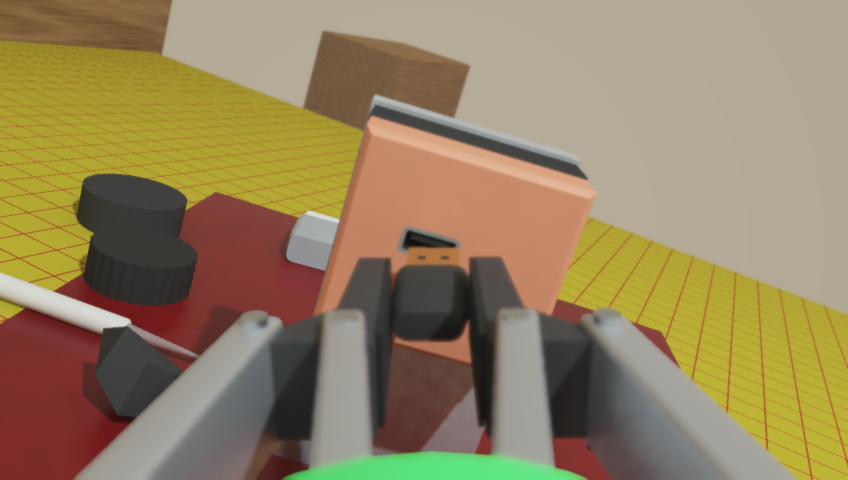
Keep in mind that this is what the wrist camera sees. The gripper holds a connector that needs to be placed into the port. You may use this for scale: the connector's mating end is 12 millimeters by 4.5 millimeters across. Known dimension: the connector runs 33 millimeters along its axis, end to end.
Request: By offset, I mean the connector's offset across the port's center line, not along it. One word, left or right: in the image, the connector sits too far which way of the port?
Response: right
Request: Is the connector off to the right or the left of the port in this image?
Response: The right
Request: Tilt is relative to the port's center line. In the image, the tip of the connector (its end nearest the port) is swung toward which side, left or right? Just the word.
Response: right
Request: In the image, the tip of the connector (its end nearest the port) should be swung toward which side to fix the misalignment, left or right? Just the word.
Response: left
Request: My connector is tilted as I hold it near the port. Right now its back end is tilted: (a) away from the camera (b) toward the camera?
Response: a
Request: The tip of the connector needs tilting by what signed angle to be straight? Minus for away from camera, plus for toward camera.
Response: -7°
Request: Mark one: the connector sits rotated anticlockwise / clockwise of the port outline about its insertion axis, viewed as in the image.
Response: anticlockwise
